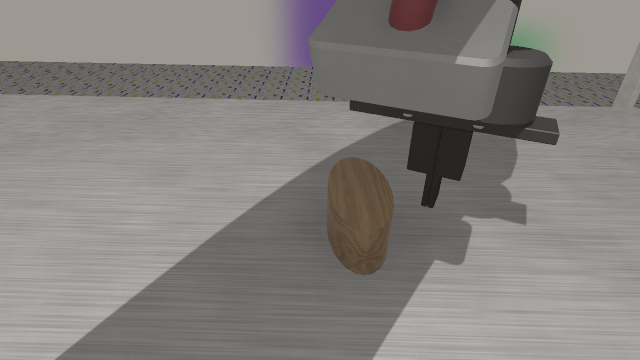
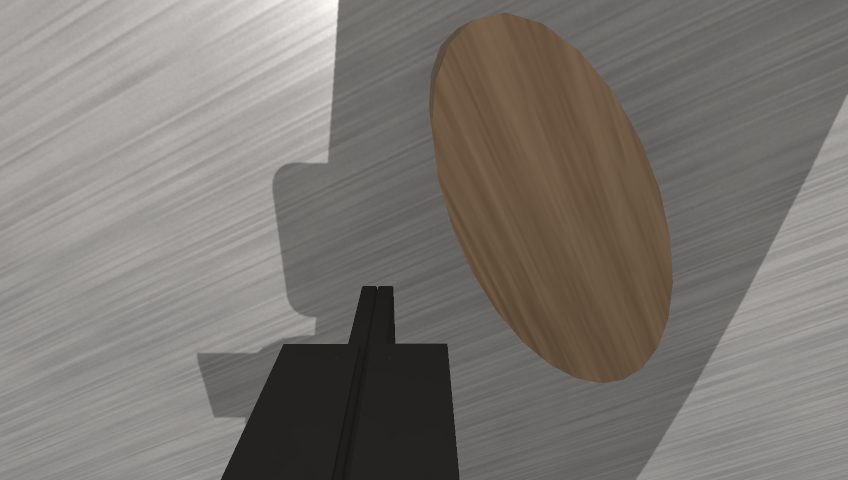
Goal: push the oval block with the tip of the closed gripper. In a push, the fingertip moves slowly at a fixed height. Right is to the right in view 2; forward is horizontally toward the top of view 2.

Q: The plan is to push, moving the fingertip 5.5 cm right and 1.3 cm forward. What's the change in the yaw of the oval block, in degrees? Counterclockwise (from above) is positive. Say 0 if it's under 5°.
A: 47

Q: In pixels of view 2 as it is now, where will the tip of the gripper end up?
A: (619, 269)
